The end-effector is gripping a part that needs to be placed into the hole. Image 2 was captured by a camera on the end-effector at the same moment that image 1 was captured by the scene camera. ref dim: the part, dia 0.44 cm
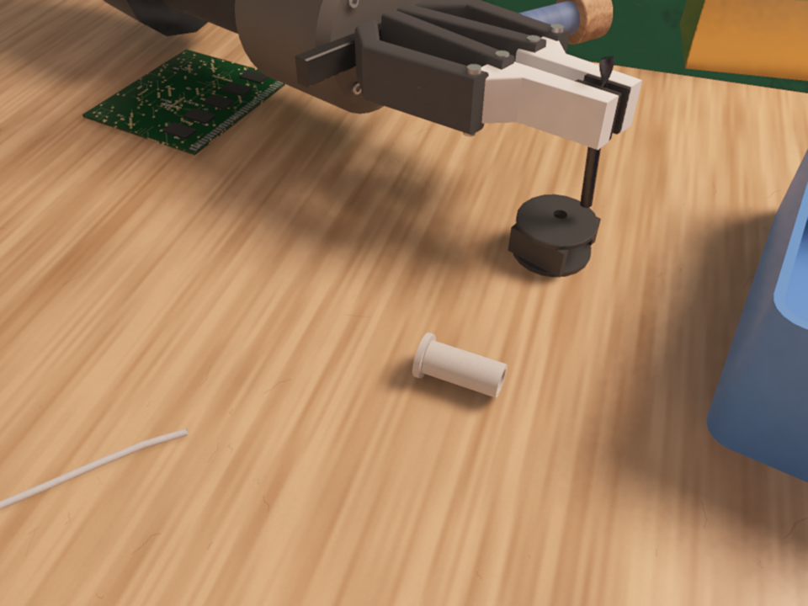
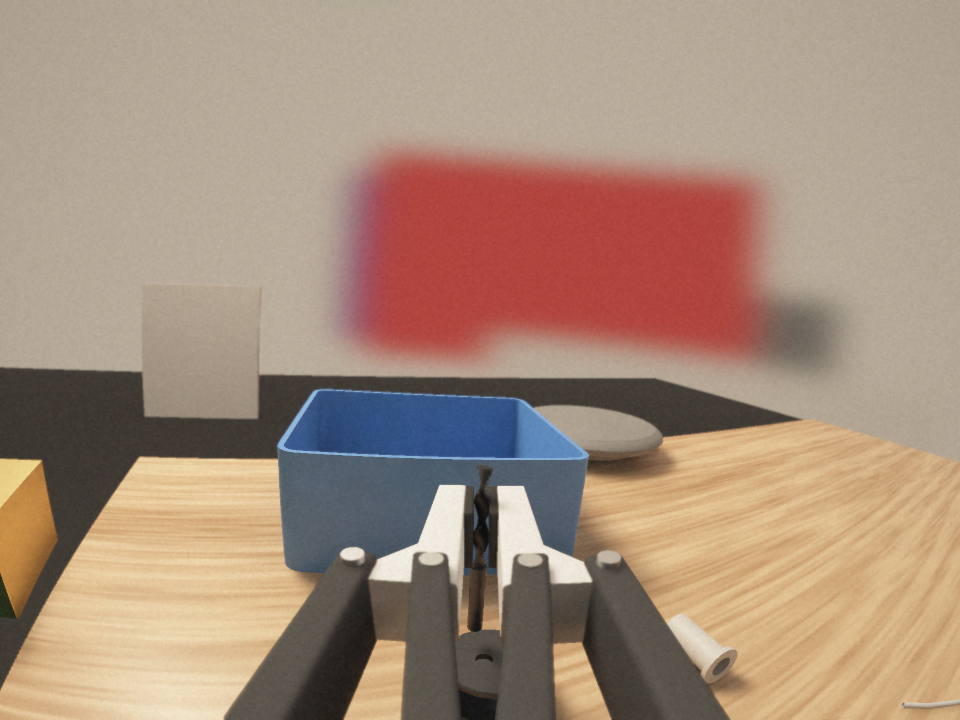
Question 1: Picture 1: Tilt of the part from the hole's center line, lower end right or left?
right
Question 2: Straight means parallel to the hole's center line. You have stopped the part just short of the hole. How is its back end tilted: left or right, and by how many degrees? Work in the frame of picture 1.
Left, 4°
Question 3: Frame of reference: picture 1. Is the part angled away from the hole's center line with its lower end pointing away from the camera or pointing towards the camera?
towards
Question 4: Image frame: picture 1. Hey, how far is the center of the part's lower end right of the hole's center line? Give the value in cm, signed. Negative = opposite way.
0.81
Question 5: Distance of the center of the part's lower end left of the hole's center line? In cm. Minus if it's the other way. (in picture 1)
-0.81
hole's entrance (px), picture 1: (560, 214)
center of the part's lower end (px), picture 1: (585, 205)
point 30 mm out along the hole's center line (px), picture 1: (574, 143)
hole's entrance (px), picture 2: (484, 659)
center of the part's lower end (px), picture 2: (474, 627)
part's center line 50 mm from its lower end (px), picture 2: (484, 480)
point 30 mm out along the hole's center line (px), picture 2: (494, 576)
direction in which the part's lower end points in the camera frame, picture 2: [-0.05, 0.97, 0.22]
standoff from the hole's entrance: 0.61 cm
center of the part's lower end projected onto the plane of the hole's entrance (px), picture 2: (473, 642)
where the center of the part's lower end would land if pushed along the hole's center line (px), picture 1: (582, 218)
